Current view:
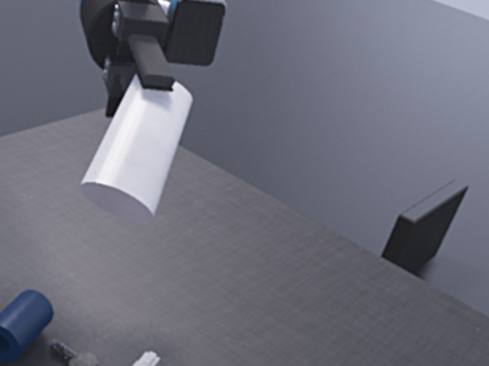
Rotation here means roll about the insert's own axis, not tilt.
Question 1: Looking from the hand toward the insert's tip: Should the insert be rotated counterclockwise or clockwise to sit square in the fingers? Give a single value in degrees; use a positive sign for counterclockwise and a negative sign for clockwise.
-12.4

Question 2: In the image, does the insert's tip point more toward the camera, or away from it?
toward

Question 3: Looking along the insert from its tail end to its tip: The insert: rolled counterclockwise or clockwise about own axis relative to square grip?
counterclockwise

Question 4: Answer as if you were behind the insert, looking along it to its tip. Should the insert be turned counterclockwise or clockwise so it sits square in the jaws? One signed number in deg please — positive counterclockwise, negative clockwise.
-12.4
